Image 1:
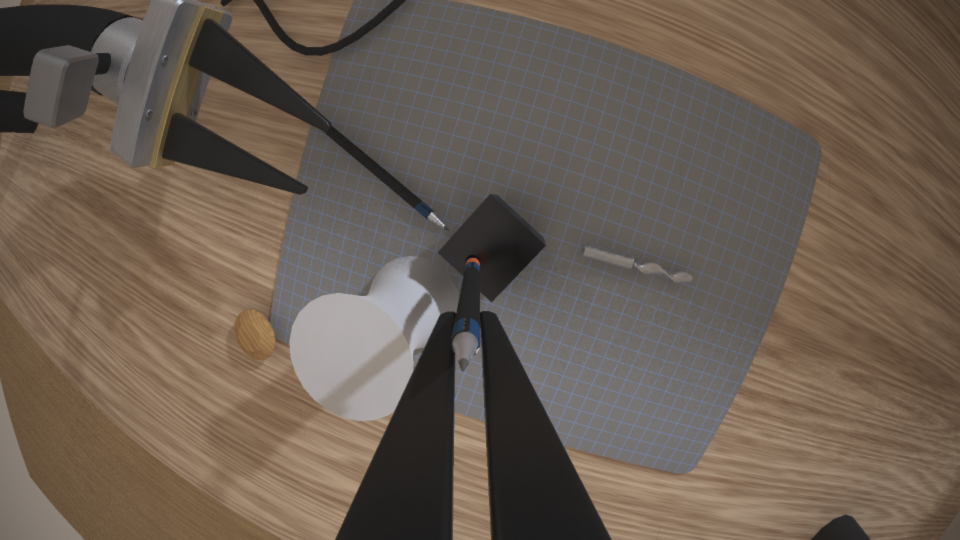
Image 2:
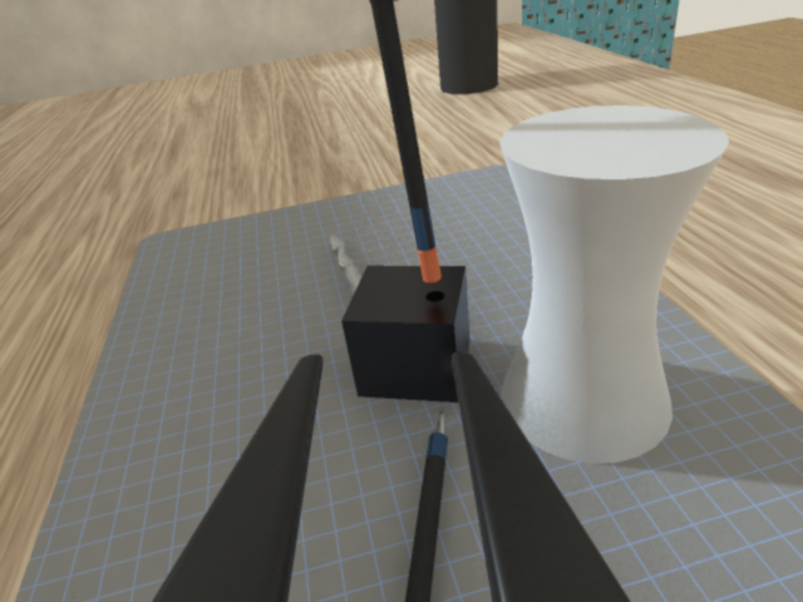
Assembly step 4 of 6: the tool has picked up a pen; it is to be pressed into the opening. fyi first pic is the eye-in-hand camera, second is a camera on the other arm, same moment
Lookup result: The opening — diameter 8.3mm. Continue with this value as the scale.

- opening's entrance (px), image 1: (472, 261)
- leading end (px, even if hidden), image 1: (472, 264)
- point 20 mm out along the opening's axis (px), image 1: (466, 267)
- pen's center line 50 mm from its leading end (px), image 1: (471, 281)
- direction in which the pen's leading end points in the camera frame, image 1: [0.00, -0.17, 0.99]
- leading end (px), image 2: (432, 280)
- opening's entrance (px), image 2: (435, 296)
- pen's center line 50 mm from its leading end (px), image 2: (411, 161)
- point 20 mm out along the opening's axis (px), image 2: (431, 255)
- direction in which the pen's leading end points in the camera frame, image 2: [0.18, 0.87, 0.45]
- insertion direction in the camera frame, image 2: [0.11, 0.82, 0.56]
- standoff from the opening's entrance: 7 mm
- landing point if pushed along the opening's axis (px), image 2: (434, 294)
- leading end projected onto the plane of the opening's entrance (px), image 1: (474, 262)

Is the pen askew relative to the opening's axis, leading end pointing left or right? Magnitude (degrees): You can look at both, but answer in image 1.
left, 8°

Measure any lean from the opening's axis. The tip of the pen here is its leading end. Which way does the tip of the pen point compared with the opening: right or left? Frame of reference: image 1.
Left

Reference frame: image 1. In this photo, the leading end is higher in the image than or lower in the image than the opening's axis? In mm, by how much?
0 mm

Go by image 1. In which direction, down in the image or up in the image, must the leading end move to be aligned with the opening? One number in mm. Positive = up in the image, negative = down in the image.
0

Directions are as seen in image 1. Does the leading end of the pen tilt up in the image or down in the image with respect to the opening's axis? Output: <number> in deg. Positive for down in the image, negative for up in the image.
0

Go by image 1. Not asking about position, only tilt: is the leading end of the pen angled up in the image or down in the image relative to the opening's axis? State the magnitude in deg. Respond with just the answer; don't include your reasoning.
0°

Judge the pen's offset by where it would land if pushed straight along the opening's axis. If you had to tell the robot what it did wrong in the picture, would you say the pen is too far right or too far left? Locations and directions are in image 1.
I'd say it's too far right.

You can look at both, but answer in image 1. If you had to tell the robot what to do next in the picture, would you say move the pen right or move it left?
I'd say move it left.
